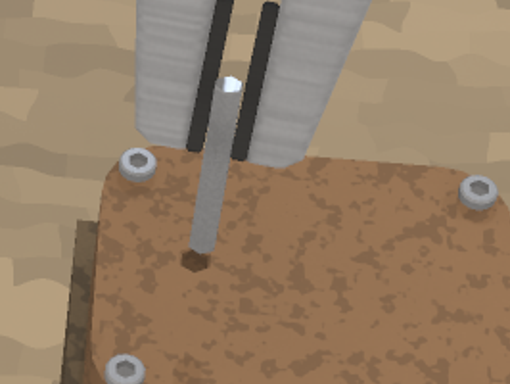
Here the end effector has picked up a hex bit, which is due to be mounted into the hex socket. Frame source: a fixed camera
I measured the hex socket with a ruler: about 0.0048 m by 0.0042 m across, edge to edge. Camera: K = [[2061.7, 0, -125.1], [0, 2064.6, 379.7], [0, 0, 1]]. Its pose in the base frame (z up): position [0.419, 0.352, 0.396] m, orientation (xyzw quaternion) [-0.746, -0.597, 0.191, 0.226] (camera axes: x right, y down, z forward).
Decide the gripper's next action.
Swing the hex bit's back end 8.6° to the near side, pivoting on its tip. Roll it 8.0° counterclockwise, as seen from its back end. Move the hex bit 0.7 mm left and 4.2 mm to the far side. Then slide it straight in.
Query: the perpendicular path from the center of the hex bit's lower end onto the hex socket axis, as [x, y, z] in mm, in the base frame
[-4.1, 1.2, 0.0]
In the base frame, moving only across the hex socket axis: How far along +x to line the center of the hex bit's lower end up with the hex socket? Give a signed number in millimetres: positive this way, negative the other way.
-4.1
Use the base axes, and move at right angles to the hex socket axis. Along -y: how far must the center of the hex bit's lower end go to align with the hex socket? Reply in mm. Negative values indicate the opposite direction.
-1.2
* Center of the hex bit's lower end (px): [201, 245]
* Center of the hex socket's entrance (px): [195, 259]
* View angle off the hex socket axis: 38.4°
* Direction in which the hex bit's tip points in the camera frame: [-0.01, 0.68, 0.73]
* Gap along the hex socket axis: 8.9 mm
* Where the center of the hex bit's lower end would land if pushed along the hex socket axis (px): [195, 280]
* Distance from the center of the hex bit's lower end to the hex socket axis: 4.2 mm
